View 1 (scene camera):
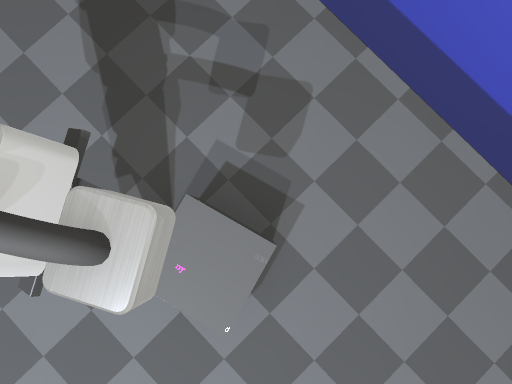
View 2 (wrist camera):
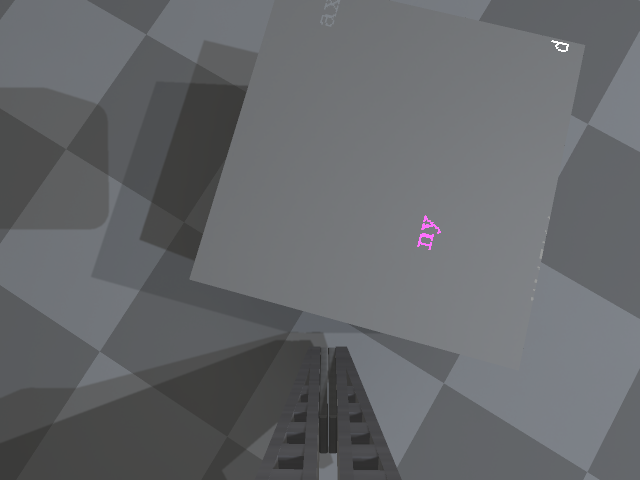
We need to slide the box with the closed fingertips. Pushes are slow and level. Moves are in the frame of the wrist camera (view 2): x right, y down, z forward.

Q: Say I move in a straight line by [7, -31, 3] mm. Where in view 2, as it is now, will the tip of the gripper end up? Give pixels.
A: [349, 272]

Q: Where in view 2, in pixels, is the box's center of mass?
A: [376, 188]

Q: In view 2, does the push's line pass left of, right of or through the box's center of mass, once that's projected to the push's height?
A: Through it

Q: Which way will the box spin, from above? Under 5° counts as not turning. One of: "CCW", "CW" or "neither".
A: neither

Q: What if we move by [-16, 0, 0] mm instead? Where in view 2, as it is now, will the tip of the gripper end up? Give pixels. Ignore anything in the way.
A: [280, 363]

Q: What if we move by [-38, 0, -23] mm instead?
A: [193, 393]

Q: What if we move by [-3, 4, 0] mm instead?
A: [318, 374]
